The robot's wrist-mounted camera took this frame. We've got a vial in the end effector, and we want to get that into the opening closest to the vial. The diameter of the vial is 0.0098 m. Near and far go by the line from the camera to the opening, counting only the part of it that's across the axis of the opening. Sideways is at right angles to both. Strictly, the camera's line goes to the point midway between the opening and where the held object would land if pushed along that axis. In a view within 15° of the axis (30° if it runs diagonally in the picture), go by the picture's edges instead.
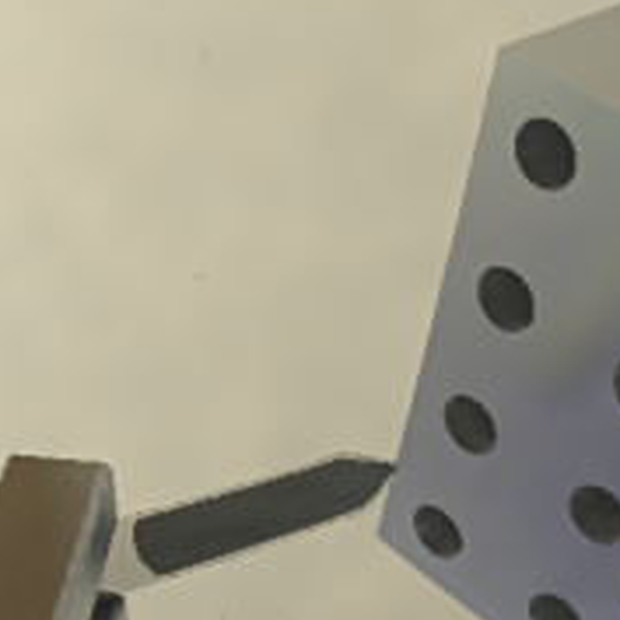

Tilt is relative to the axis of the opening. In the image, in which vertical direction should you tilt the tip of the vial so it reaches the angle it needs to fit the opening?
Up
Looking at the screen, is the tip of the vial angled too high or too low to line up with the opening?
Too low
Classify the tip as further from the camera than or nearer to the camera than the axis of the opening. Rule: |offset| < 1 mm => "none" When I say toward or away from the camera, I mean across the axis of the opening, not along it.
none
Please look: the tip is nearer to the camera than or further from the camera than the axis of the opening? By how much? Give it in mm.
Further, 0.1 mm
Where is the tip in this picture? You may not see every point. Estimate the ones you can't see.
(394, 467)
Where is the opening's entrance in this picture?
(469, 425)
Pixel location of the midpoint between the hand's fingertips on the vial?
(70, 554)
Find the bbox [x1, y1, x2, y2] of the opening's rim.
[443, 394, 496, 455]
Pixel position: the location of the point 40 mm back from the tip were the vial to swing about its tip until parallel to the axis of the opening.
(179, 577)
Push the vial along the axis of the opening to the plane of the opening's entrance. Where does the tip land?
(468, 425)
